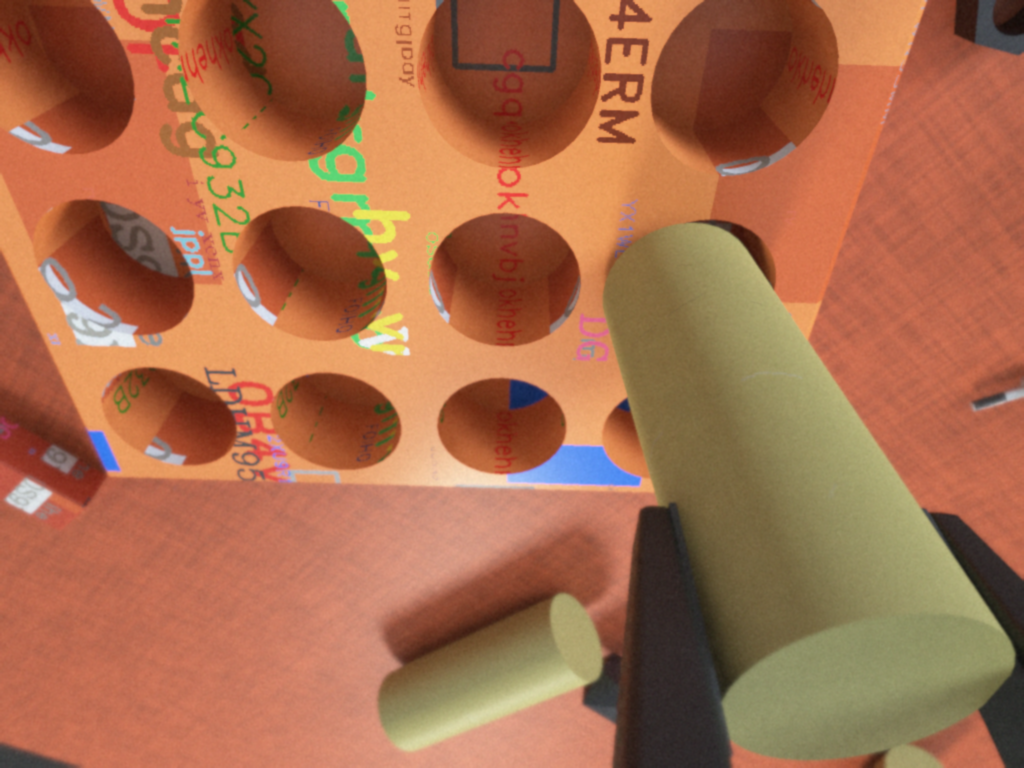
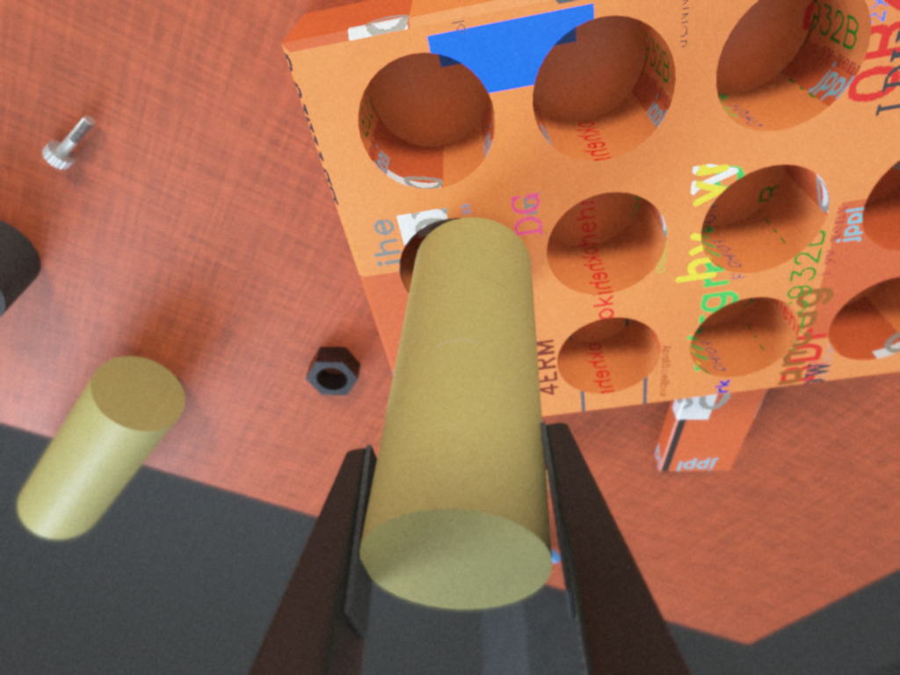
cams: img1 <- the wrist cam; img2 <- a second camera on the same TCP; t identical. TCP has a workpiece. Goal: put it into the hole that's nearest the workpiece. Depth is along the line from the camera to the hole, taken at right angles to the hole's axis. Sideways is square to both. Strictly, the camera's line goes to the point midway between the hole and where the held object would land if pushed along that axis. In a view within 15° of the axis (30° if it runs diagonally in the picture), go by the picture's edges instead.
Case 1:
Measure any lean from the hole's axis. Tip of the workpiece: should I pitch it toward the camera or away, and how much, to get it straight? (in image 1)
Away, 2°
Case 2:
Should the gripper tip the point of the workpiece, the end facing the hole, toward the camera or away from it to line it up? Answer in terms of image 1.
Away from it
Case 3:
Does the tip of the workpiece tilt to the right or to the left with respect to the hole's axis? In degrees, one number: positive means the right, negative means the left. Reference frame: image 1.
-3
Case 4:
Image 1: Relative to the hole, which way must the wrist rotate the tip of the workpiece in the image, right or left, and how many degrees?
Right, 3 degrees
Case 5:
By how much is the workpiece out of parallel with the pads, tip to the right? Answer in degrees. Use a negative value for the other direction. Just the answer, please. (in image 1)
-4
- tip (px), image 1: (677, 293)
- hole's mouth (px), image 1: (698, 290)
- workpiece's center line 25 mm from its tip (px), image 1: (712, 368)
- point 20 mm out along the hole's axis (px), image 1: (719, 347)
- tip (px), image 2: (473, 268)
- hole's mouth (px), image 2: (457, 269)
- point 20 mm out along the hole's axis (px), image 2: (458, 316)
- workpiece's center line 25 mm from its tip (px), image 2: (469, 329)
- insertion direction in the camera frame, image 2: [-0.01, -0.64, 0.76]
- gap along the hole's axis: 1.1 mm
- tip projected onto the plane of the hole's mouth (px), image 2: (472, 266)
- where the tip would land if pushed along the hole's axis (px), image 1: (676, 290)
